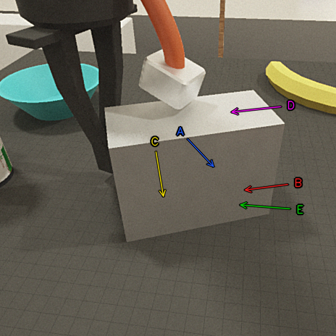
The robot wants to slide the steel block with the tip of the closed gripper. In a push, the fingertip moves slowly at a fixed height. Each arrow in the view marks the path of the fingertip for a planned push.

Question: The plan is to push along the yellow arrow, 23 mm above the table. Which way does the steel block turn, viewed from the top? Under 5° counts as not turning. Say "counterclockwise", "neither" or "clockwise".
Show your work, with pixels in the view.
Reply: The push goes from (155, 151) to (163, 196).
In the view, it goes mostly down.
The center of mass is at (191, 163). Projected to the push's height, it's at (192, 182).
The push's line passes left of the center of mass.
Pushing down, left of the center of mass, turns it counterclockwise.
Answer: counterclockwise
